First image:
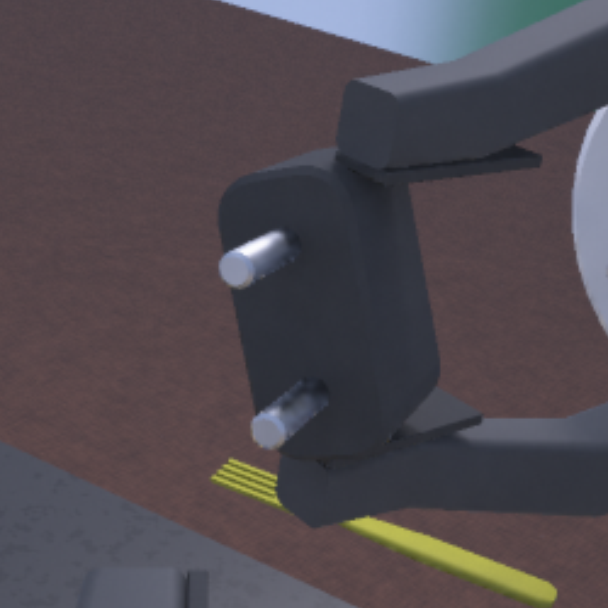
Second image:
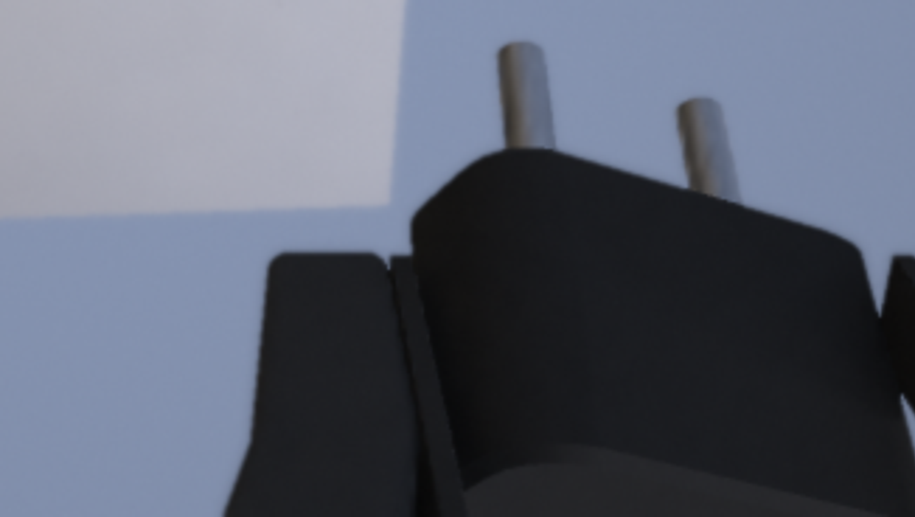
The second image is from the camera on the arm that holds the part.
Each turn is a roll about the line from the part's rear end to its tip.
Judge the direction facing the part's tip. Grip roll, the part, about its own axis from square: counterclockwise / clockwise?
Counterclockwise
